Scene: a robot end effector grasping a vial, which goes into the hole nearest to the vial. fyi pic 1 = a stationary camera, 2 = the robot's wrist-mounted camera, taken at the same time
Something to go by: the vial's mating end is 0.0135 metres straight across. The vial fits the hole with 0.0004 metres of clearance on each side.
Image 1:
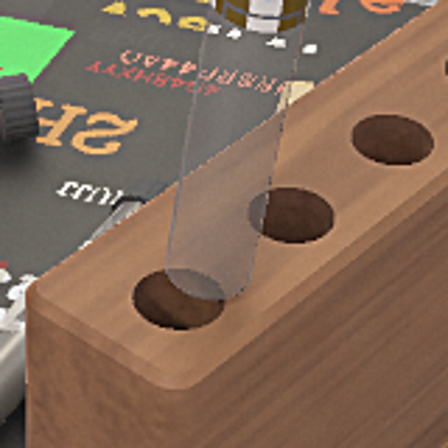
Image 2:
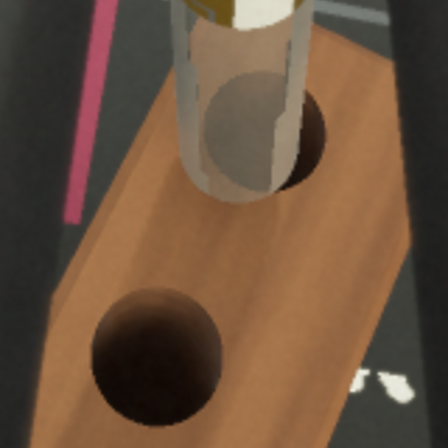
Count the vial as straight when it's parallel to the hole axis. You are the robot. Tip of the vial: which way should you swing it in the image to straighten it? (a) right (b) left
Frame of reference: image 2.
b

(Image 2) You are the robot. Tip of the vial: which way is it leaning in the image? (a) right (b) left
a

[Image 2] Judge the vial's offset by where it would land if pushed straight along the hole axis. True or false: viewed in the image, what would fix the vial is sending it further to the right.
True

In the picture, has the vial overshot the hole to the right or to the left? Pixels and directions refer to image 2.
It has overshot to the left.

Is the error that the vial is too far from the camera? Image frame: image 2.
No

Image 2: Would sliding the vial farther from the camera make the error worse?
No

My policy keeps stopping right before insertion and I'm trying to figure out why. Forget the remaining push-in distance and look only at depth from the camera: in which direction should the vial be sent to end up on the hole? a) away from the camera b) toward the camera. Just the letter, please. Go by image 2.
a
